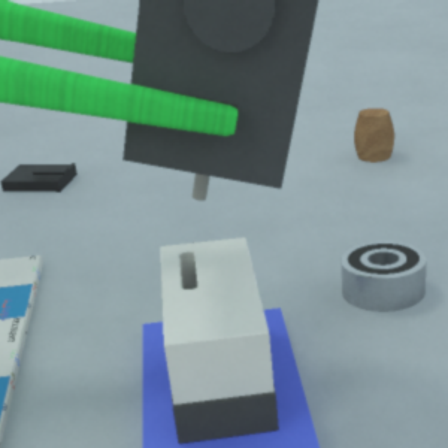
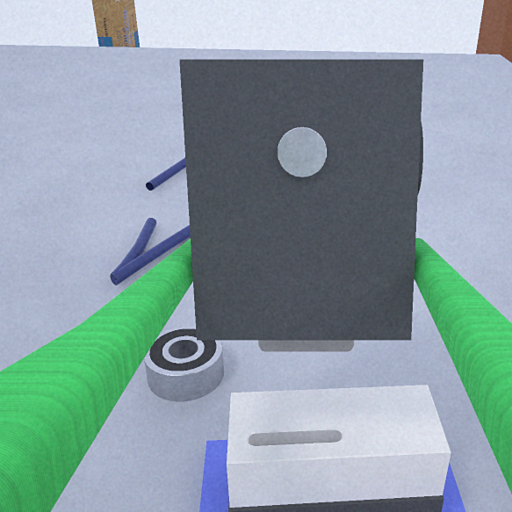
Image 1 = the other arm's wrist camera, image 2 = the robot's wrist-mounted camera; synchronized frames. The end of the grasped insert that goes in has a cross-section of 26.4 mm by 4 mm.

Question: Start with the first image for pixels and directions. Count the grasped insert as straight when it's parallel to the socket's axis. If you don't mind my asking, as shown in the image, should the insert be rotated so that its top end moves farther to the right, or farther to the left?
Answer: Its top end should move 15° farther to the left.
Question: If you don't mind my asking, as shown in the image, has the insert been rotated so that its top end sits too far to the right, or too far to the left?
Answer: Its top end sits 15° too far to the right.
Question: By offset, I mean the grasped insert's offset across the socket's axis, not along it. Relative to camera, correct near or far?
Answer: Far
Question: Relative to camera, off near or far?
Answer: Near
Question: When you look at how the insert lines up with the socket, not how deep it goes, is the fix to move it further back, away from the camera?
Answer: Yes
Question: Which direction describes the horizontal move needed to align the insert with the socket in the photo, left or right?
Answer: Left
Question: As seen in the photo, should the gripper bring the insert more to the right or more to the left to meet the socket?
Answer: It should bring it more to the left.
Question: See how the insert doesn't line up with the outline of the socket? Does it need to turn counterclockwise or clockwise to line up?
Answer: counterclockwise
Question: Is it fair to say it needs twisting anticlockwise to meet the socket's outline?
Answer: Yes
